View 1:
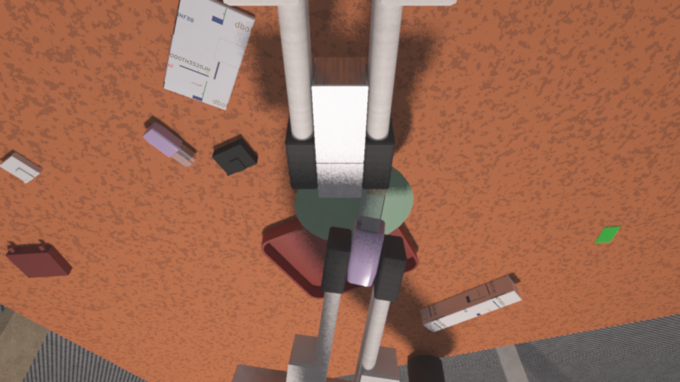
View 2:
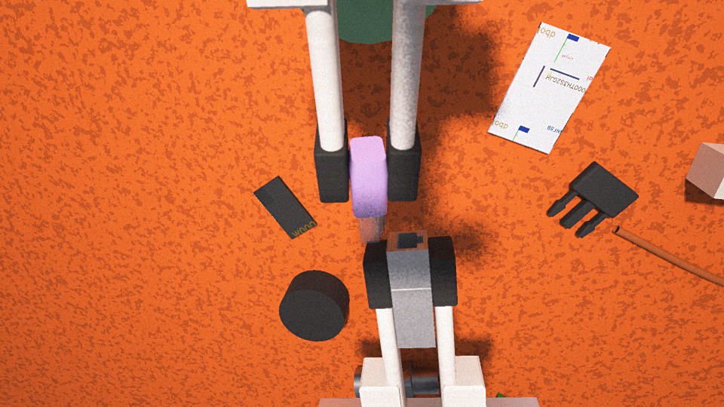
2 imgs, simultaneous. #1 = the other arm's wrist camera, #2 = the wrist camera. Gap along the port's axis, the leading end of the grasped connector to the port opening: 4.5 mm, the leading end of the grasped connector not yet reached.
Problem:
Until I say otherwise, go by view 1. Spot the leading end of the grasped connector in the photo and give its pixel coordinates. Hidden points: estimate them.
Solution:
(377, 189)
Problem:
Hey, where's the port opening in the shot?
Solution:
(339, 181)
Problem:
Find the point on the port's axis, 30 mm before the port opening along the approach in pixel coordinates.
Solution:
(339, 232)
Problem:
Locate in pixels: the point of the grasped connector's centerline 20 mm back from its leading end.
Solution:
(368, 235)
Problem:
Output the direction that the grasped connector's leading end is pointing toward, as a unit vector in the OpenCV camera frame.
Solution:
[0.14, -0.91, -0.39]
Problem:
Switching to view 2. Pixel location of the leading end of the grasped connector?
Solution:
(368, 231)
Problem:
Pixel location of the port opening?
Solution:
(407, 240)
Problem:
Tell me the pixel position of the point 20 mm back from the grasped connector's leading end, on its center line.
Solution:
(368, 193)
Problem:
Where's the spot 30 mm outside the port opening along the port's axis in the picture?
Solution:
(399, 162)
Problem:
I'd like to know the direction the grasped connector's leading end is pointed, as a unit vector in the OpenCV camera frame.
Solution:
[0.02, 0.69, 0.73]
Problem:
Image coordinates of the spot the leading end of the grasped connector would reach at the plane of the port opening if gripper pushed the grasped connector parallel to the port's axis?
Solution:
(370, 241)
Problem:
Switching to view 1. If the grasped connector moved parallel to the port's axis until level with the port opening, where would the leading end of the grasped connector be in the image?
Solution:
(378, 180)
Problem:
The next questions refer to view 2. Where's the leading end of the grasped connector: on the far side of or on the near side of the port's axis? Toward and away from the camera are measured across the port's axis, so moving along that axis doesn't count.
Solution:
Far side
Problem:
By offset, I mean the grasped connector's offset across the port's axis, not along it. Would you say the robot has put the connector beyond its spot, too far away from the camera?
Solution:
Yes
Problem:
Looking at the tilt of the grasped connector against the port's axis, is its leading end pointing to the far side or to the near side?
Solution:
Far side
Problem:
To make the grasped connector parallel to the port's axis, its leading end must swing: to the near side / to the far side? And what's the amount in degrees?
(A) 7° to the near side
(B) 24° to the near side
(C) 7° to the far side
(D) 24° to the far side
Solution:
B
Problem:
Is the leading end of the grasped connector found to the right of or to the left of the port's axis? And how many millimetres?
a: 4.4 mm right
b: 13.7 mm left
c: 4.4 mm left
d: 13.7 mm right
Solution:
b
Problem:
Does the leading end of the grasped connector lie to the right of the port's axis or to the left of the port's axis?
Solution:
Left
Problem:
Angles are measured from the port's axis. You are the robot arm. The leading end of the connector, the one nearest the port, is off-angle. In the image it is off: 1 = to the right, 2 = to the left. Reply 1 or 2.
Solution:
2
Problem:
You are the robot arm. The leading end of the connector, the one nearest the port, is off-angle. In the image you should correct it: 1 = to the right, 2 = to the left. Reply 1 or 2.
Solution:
1
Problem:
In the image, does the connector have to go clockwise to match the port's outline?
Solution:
Yes.
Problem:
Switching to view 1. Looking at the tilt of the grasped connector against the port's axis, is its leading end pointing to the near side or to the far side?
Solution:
Far side
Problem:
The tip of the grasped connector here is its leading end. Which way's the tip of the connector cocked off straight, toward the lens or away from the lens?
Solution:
Away
